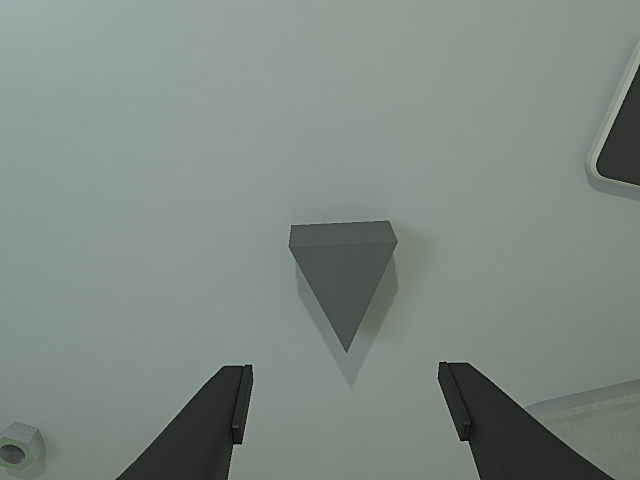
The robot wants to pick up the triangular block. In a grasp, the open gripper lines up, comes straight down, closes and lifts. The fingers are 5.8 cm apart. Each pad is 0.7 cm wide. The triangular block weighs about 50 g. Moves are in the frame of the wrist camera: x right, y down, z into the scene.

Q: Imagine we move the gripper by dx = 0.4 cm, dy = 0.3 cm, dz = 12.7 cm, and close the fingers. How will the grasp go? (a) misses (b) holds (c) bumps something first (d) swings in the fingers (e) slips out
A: b

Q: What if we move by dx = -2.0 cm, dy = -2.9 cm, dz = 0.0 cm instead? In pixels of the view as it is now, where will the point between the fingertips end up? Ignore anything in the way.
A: [281, 278]
